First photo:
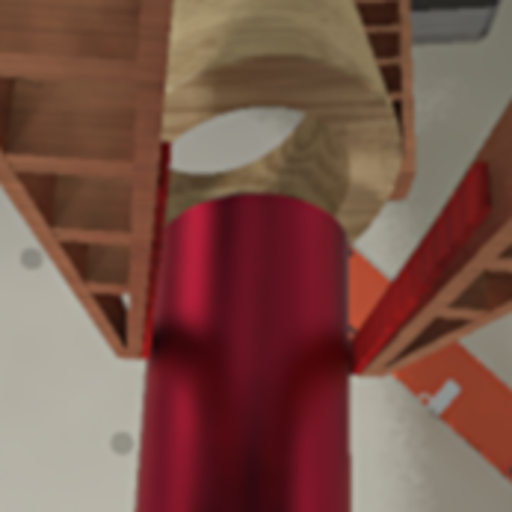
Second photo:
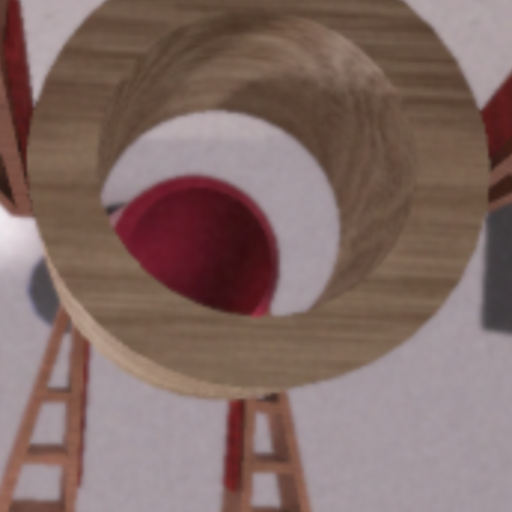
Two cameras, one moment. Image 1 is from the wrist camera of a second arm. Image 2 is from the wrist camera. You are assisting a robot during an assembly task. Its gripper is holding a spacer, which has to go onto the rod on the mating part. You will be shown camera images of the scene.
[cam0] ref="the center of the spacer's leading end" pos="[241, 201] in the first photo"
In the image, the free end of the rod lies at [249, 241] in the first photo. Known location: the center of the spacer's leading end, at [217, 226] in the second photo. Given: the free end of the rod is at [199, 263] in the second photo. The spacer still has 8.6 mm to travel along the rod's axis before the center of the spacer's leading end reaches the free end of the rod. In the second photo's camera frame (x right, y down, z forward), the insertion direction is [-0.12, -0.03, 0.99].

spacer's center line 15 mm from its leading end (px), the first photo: [225, 123]
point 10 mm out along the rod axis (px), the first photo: [251, 173]
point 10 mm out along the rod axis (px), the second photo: [224, 258]
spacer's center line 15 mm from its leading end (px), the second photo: [242, 182]
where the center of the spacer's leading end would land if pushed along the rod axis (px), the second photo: [196, 233]
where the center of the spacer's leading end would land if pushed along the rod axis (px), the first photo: [239, 258]
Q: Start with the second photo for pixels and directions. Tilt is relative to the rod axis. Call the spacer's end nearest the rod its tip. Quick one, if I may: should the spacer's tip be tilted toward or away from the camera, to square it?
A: Toward
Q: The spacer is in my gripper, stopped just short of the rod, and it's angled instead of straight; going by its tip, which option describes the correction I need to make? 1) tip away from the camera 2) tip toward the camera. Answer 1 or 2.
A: 2
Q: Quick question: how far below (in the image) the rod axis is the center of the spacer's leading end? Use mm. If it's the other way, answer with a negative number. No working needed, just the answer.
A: -3.7
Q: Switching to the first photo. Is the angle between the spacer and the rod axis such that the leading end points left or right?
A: right
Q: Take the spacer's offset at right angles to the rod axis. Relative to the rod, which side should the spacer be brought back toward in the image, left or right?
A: Right
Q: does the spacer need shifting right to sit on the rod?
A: yes
